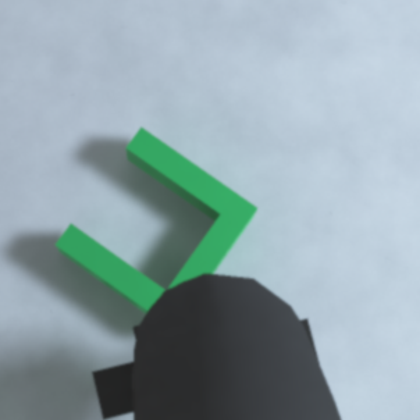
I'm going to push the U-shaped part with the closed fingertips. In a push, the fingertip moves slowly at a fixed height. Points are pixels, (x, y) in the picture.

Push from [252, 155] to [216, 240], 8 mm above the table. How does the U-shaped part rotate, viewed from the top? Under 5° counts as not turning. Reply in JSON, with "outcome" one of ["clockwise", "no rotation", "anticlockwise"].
{"outcome": "clockwise"}
